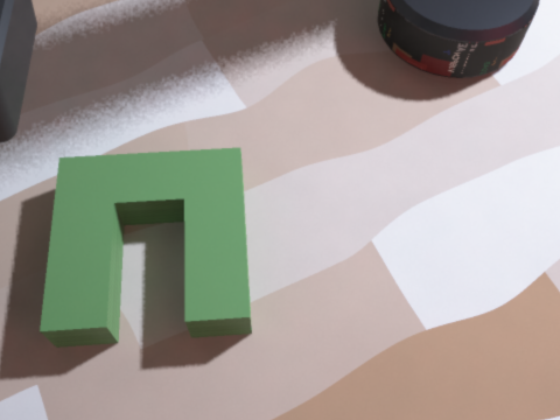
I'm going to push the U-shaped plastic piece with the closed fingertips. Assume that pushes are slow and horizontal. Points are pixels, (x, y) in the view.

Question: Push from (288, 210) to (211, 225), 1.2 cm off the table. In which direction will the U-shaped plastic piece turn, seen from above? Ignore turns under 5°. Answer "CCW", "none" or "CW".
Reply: none
